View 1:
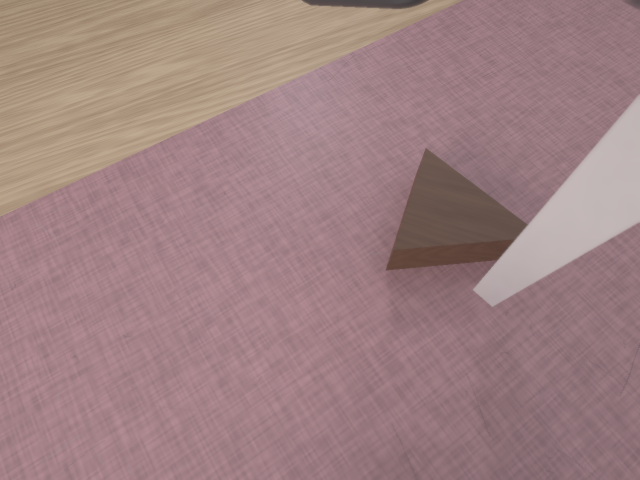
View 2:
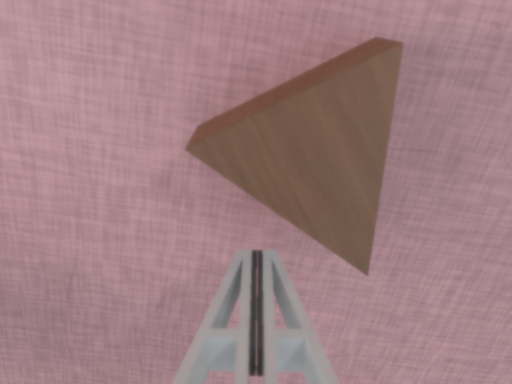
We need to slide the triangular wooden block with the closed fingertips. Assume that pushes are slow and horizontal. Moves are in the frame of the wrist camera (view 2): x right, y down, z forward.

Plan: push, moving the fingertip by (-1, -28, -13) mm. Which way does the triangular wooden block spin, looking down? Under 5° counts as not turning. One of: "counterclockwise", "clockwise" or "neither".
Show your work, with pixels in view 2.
The push goes from (257, 263) to (251, 158).
In view 2, it goes mostly up.
The center of mass is at (312, 153). Projected to the push's height, it's at (315, 161).
The push's line passes left of the center of mass.
Pushing up, left of the center of mass, turns it clockwise.
Answer: clockwise
